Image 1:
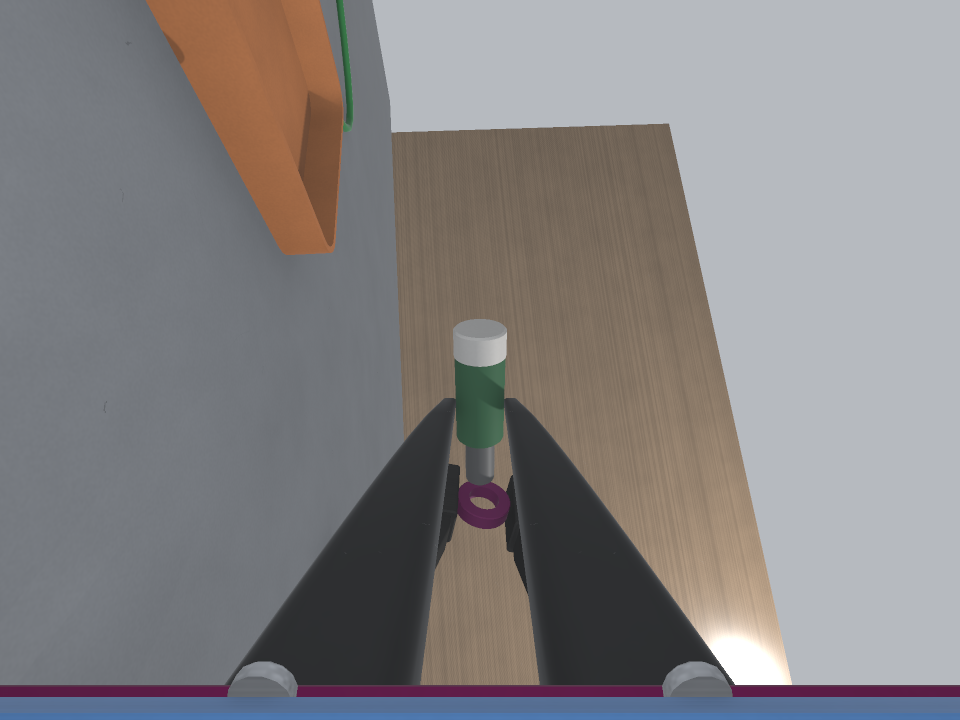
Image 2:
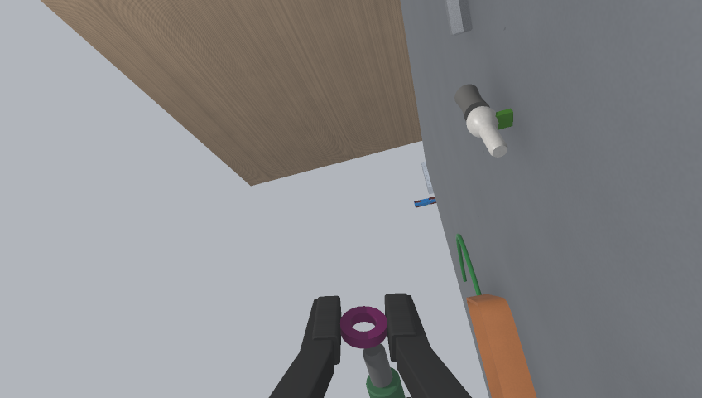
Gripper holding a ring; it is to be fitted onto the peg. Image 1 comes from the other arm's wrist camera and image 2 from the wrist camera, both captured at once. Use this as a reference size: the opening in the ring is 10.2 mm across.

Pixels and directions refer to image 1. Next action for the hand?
Tilt the ring's back end 12° to the right, pivoting on its leading end. Move the ring 1 mm to the left and 1 mm toward the viewer. Then slide it straight on.
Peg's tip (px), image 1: (480, 478)
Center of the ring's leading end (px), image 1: (484, 497)
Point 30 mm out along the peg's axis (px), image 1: (480, 544)
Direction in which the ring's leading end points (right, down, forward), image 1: [0.21, -0.88, -0.43]
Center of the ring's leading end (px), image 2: (363, 331)
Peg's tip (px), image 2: (373, 349)
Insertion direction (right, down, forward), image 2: [0.26, 0.90, 0.34]
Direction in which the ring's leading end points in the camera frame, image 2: [0.05, 0.93, 0.36]
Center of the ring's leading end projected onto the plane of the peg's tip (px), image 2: (369, 348)
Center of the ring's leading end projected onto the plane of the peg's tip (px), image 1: (484, 476)
